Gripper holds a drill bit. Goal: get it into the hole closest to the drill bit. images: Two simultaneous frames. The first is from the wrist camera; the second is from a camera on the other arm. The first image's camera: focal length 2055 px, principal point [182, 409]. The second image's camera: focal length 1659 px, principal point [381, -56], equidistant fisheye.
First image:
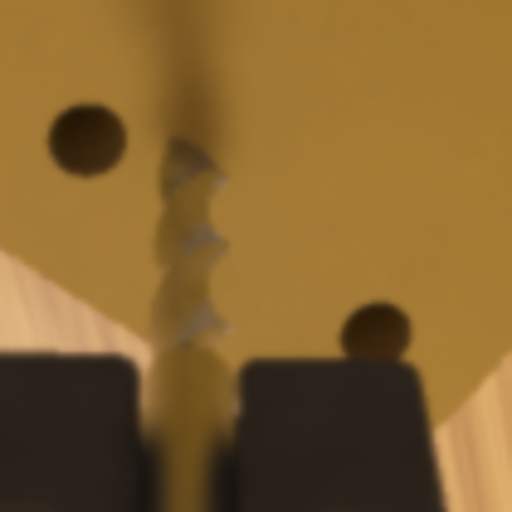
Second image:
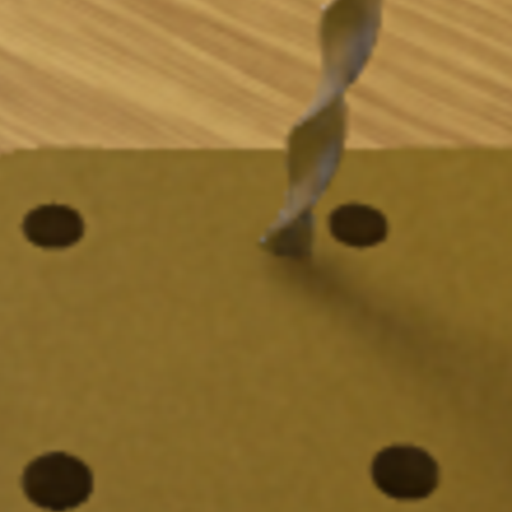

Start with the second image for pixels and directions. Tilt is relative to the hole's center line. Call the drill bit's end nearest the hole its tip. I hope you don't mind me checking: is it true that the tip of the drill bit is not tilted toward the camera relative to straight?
No
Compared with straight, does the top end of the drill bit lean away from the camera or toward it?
away
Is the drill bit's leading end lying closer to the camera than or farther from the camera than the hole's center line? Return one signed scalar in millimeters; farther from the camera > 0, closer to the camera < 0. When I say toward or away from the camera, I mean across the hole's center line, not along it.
-4.1
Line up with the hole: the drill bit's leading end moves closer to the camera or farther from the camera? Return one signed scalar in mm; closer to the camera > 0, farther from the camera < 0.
-4.1
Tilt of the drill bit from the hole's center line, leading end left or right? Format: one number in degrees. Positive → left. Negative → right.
6
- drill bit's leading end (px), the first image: [194, 162]
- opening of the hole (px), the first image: [87, 140]
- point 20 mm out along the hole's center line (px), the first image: [122, 275]
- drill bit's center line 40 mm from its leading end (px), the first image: [186, 478]
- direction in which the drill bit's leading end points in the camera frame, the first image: [0.01, -0.46, 0.89]
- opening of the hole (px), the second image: [358, 225]
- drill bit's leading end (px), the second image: [284, 248]
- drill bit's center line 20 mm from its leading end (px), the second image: [345, 39]
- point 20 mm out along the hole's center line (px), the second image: [392, 31]
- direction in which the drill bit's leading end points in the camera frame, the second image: [-0.24, 0.83, 0.49]
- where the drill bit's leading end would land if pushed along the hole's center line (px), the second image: [284, 251]
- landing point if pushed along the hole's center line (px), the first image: [193, 160]
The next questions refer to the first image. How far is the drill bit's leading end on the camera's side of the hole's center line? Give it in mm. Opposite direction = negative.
-3.4
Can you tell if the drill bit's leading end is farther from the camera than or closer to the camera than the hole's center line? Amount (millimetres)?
farther, 3.4 mm
